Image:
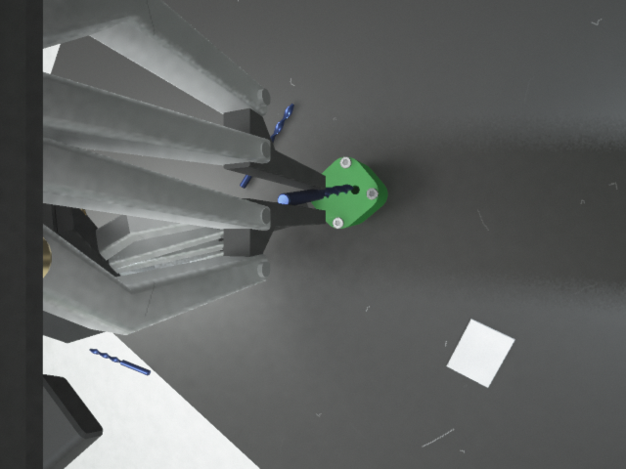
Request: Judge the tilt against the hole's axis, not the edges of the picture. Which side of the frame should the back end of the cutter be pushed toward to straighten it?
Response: Right
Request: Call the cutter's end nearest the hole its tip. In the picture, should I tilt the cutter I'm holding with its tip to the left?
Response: Yes
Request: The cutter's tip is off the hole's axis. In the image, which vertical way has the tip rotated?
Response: Up
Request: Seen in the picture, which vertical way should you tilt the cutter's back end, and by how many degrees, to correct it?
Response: Up, 5.5°
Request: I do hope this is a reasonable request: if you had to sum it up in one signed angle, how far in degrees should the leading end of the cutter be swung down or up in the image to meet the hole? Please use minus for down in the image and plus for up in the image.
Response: -5.5°
